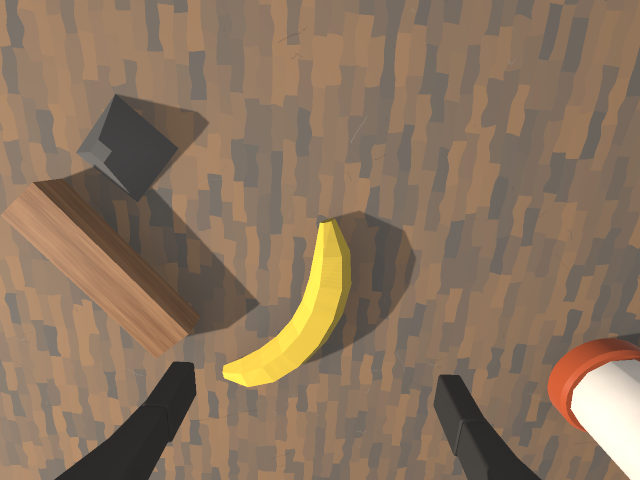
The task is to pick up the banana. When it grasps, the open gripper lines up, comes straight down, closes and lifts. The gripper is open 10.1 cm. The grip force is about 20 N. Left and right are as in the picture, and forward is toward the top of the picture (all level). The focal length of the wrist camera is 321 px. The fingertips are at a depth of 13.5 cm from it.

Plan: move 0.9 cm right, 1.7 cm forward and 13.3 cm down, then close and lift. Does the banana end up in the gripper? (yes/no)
yes

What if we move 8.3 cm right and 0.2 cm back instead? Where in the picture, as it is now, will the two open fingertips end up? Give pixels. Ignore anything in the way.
[392, 386] and [633, 397]

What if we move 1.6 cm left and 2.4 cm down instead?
[182, 344] and [387, 354]

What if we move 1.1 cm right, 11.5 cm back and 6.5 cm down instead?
[263, 449] and [404, 455]

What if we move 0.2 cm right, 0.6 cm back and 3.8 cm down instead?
[228, 339] and [415, 348]

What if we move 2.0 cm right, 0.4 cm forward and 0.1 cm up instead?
[241, 372] and [485, 384]

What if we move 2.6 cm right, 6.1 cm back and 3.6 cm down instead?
[276, 423] and [449, 431]
